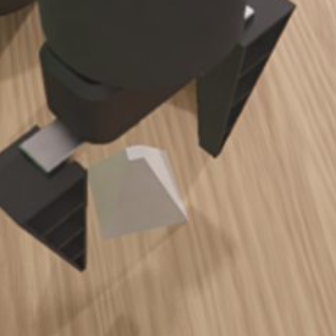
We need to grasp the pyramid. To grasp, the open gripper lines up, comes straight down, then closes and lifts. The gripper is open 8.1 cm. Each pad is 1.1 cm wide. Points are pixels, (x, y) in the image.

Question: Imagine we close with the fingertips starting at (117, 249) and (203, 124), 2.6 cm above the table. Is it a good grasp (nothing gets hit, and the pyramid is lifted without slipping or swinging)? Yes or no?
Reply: No
